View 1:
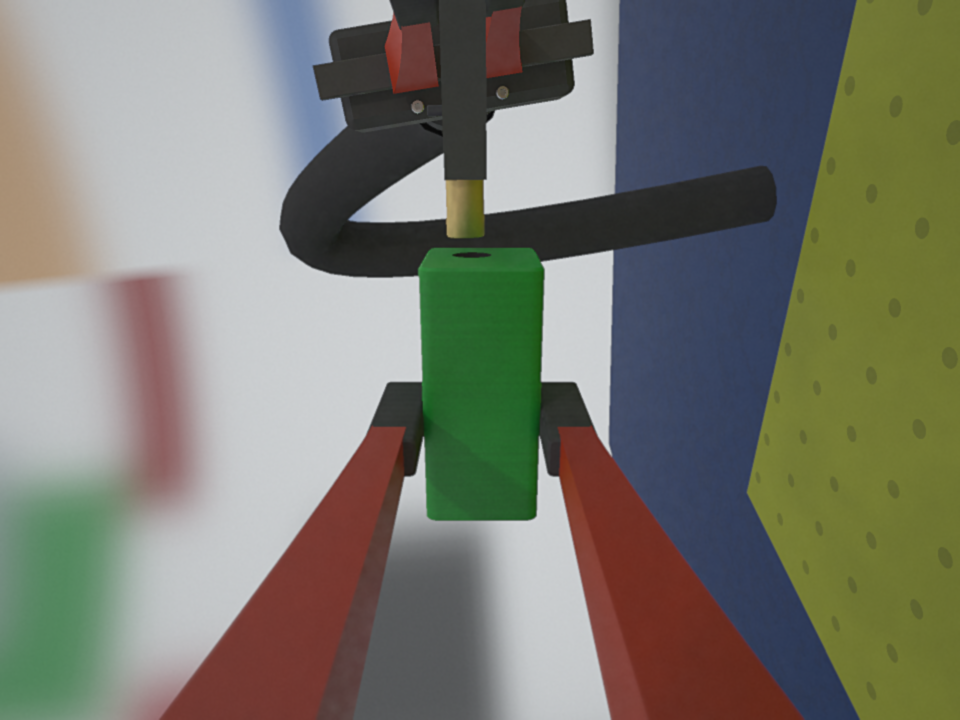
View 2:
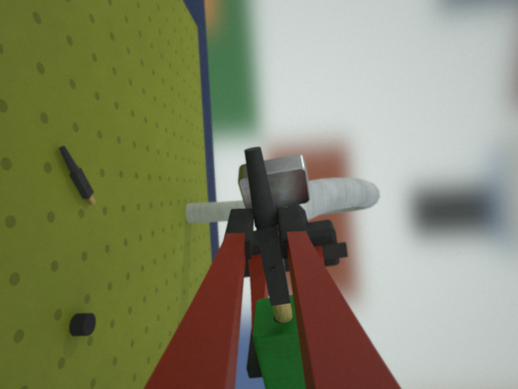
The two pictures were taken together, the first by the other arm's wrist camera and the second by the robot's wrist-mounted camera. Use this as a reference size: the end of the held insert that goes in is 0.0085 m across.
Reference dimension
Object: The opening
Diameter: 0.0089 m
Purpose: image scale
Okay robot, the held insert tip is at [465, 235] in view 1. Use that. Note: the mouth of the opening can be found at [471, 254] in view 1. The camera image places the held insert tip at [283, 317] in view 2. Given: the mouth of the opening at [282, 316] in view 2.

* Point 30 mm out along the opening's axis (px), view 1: [471, 109]
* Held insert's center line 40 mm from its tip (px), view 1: [462, 39]
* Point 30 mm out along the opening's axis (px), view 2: [271, 265]
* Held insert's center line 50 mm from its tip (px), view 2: [266, 224]
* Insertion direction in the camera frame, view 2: [0.19, 0.93, 0.32]
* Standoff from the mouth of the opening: 3.6 mm
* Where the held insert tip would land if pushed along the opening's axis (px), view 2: [285, 323]
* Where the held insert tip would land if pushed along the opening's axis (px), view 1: [465, 251]
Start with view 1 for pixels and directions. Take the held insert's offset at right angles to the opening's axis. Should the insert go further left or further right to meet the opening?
right
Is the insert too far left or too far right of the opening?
left
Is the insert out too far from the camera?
Yes
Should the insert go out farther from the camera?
No
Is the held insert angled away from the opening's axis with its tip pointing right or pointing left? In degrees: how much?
Right, 1°
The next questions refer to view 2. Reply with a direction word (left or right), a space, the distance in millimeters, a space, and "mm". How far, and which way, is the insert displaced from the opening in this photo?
right 0.8 mm
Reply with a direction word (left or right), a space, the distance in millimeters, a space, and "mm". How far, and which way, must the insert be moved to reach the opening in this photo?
left 0.8 mm
